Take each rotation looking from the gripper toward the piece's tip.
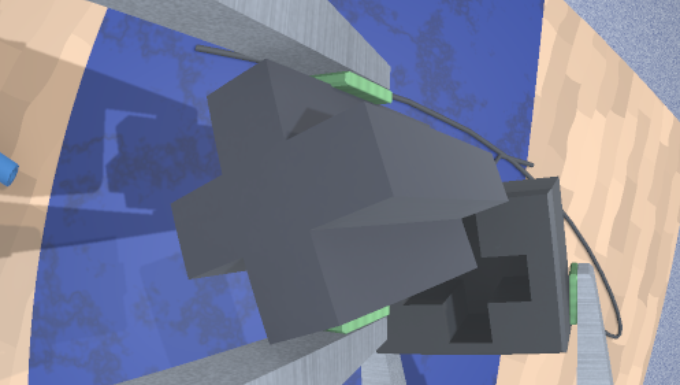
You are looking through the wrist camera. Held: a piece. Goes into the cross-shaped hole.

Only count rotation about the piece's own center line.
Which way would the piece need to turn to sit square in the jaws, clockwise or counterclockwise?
Clockwise
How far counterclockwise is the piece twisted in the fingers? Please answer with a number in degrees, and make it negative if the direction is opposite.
20
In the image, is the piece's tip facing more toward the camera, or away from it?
Away
